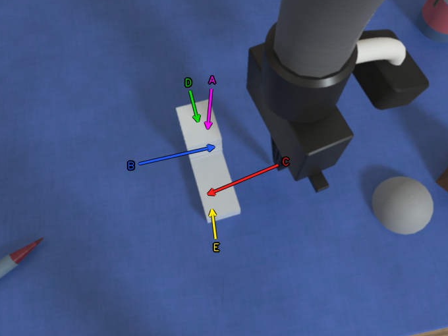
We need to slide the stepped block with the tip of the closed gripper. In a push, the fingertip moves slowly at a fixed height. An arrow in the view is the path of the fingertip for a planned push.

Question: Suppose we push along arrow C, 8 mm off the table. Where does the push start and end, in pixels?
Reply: From [277, 165] to [208, 193]

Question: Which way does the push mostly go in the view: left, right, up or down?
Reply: left

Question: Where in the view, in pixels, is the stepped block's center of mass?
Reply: [205, 151]

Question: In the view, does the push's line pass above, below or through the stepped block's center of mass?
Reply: Below it

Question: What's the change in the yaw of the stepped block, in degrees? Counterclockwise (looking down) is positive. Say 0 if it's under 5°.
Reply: -27
